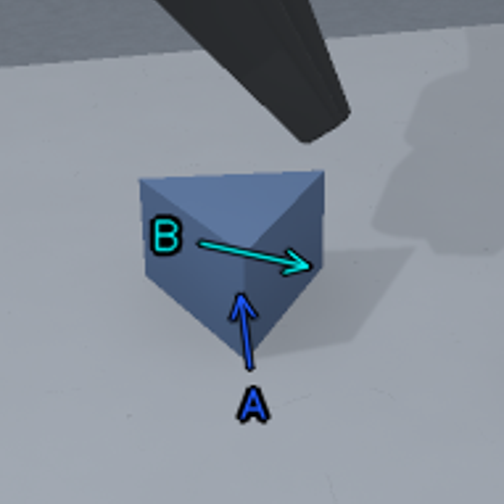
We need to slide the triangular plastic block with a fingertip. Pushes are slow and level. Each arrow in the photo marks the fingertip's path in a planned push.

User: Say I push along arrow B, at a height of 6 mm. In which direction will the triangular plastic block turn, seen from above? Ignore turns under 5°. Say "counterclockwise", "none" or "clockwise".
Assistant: clockwise
